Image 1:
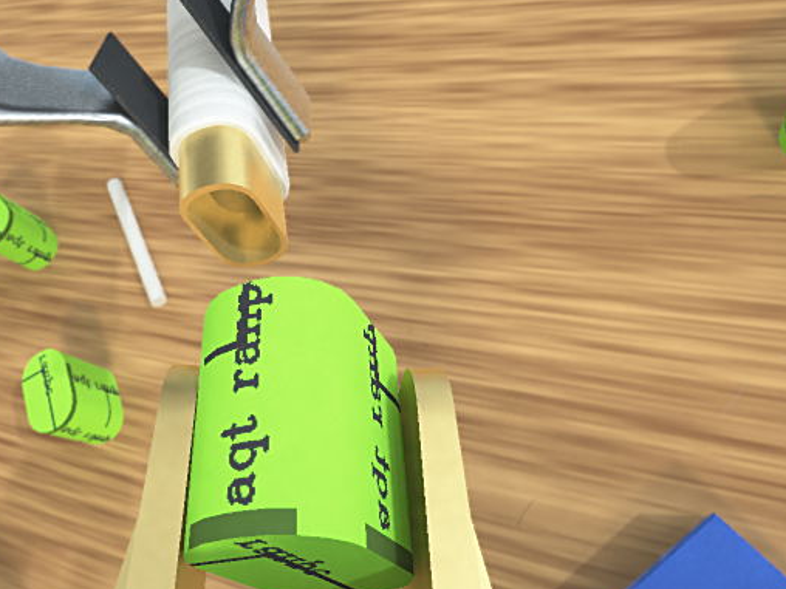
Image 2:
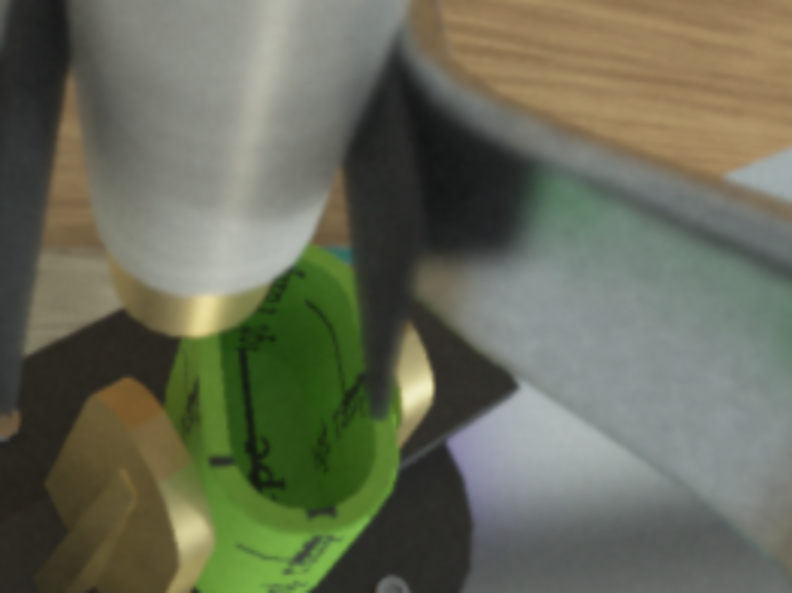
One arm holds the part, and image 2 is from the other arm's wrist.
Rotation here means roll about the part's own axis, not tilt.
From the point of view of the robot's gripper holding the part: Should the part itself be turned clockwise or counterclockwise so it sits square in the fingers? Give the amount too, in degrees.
Clockwise, 27°
